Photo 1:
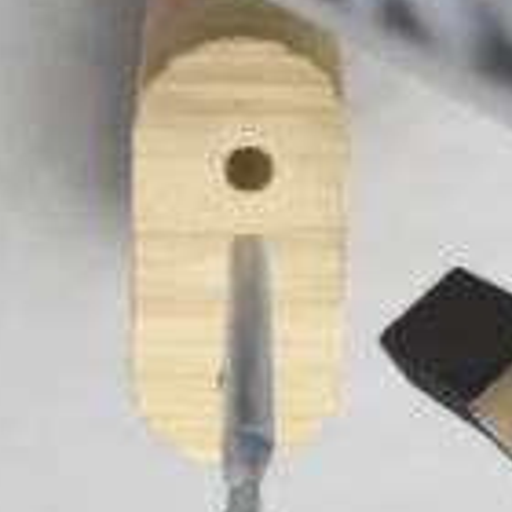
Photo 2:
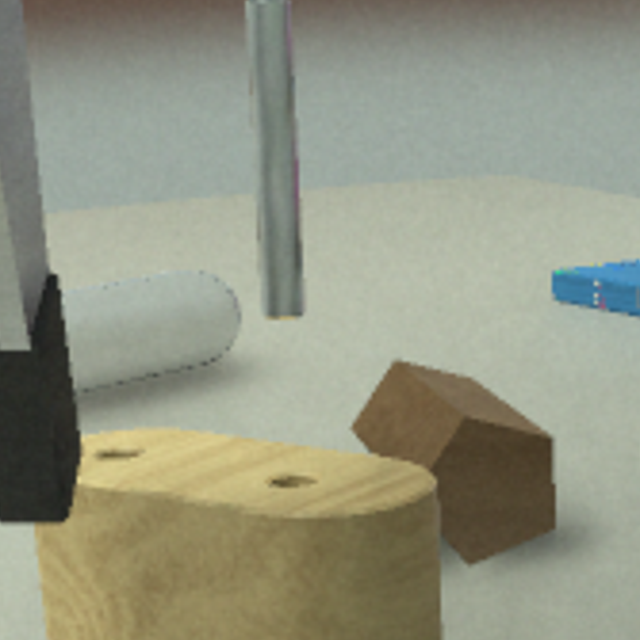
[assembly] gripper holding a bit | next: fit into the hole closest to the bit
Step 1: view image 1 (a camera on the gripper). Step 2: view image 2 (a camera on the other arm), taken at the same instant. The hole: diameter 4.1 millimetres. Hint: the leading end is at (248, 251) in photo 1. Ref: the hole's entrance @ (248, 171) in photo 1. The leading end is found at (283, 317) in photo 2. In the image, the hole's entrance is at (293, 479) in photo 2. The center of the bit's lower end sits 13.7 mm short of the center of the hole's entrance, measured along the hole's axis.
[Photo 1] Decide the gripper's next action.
It's lined up and straight, so push it straight in.
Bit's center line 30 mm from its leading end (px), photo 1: (248, 489)
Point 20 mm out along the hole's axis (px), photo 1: (248, 294)
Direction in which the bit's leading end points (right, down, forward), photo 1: [0.00, -0.31, 0.95]
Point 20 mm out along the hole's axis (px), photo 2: (279, 240)
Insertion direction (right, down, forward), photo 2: [0.04, 0.93, 0.35]
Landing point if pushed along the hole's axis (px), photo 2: (293, 479)
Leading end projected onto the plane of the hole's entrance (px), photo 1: (248, 170)
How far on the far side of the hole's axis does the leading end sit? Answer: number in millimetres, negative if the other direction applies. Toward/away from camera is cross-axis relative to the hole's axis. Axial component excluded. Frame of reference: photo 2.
0.0
